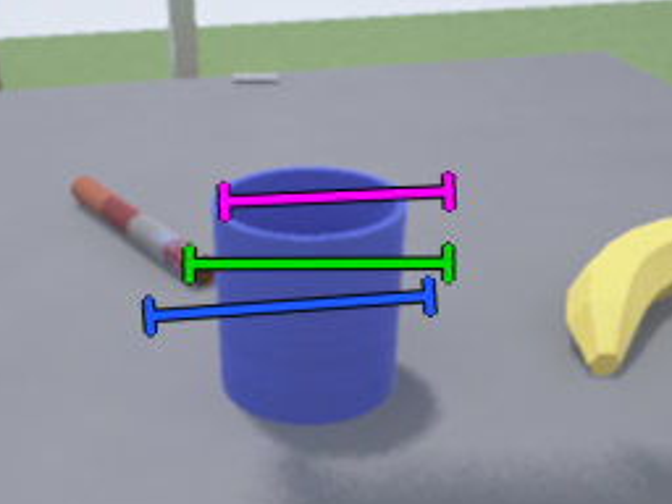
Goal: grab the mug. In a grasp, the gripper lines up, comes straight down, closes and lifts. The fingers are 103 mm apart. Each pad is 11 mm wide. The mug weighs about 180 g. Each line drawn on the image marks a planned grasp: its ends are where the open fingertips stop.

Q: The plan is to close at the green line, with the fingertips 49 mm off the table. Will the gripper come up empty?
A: No.
